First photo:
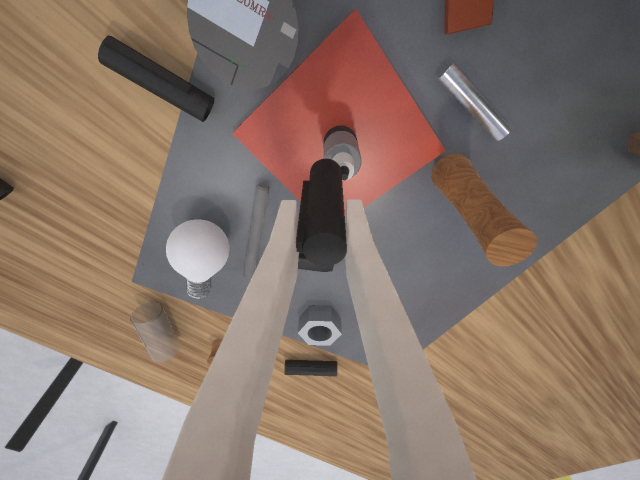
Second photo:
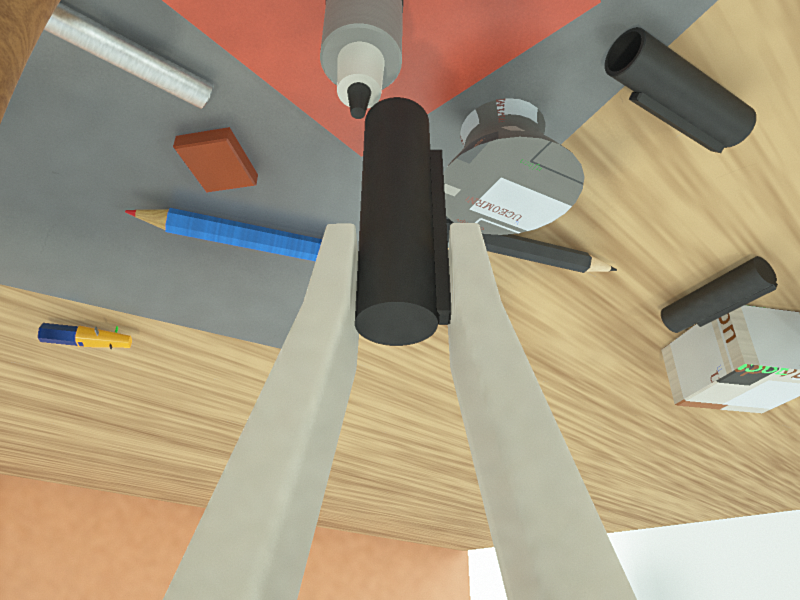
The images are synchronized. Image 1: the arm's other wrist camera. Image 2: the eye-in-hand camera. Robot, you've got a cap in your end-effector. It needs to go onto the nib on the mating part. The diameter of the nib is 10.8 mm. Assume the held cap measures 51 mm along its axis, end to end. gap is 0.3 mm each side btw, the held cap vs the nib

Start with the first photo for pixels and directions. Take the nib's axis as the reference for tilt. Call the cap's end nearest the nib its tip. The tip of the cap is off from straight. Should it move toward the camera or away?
away
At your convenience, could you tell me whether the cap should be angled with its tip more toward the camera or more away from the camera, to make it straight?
Away
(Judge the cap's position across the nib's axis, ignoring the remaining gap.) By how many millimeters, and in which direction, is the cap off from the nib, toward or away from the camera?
3 mm toward the camera
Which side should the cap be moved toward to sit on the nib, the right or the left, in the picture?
right
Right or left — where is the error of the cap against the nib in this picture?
Left
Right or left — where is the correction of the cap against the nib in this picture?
Right
